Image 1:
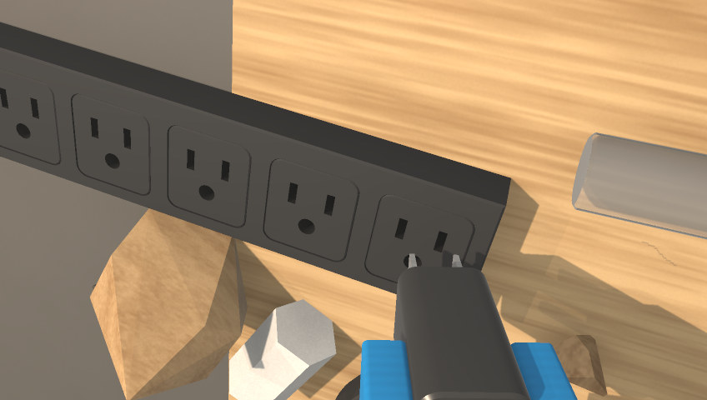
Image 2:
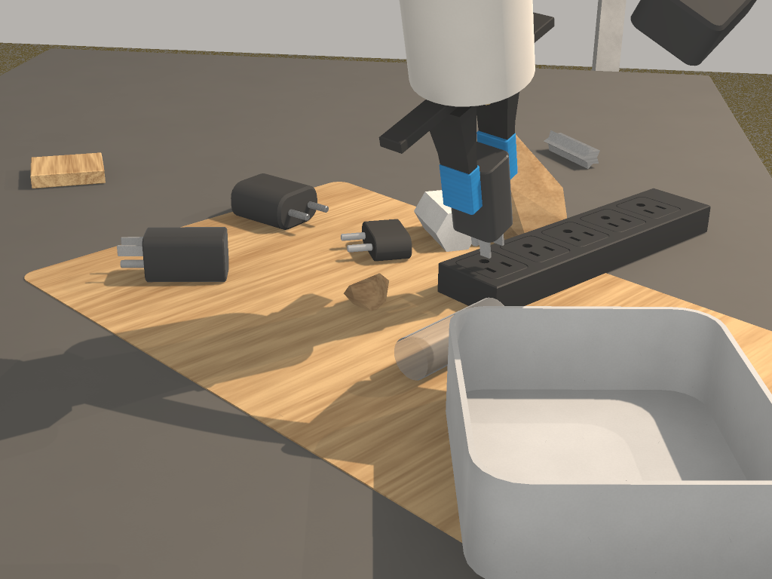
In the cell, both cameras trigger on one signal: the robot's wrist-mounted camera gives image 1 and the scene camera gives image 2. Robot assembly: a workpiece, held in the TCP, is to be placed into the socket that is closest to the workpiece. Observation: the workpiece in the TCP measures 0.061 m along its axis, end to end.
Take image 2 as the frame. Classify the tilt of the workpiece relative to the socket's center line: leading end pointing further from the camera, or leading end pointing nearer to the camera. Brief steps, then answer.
If it were straight, the workpiece would be seen about 68° from end-on
It's seen about 51° from end-on
Its rear end leans 68 - 51 = 17° nearer to the camera, so its leading end points further from the camera
Answer: further

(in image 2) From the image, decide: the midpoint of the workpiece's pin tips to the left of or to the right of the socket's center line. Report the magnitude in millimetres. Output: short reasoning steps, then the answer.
Leading end at (484, 247), socket at (491, 264)
Gap along the axis ≈ 12.4 mm
Pushed straight in, it lands at (483, 267)
Its miss has a component of 7.9 px to the left
Scale that way ≈ 1.78 px/mm
Offset = 7.9 / 1.78 = 4.4 mm
Answer: 4.4 mm left

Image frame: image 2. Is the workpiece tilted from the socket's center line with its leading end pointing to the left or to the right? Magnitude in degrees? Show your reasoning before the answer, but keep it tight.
Leading end at (484, 247)
50 mm back along its center line: (478, 174)
If it were straight, that would be at (489, 161)
The difference has a component of 9.7 px to the left
At about 1.89 px/mm, that's 9.7 / 1.89 = 5.1 mm
Its rear end leans asin(5.1 / 50) = 6° that way, so its leading end points to the right
Answer: 6° right

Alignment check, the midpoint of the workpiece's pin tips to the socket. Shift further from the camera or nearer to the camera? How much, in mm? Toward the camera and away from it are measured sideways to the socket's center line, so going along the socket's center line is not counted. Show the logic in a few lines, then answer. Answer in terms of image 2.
Image 2: leading end at (484, 247), socket at (491, 264)
Image 1: leading end at (431, 277), socket at (416, 248)
Let g be the gap along the axis, d the offset away from image 2's camera, and s the offset to the right in image 2
s ≈ -4.4 mm
In image 2 it looks 9.2 mm out along the axis: 0.92 g + 0.39 d = 9.2
In image 1 it looks 7.0 mm across the axis (right is positive): -0.69 d - 0.72 s = 7.0
Solving: g = 12.4 mm, d = -5.6 mm
Answer: 5.6 mm further

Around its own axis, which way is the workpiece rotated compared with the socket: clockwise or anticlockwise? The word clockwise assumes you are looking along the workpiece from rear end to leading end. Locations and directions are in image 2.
anticlockwise

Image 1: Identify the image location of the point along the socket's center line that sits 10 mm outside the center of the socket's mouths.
(409, 266)

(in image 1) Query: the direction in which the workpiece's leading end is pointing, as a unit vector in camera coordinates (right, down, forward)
[-0.01, -0.44, 0.90]

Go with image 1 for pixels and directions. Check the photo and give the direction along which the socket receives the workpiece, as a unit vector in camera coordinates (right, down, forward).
[0.30, -0.48, 0.82]

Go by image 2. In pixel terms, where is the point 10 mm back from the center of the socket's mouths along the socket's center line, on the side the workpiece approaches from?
(492, 247)

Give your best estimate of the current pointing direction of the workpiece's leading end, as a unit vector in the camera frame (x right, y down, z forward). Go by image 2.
[0.12, 0.75, 0.65]

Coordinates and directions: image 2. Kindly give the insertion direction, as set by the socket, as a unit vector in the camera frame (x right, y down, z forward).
[-0.01, 0.91, 0.41]

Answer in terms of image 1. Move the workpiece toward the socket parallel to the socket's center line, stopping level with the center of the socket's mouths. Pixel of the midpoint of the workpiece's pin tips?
(438, 254)
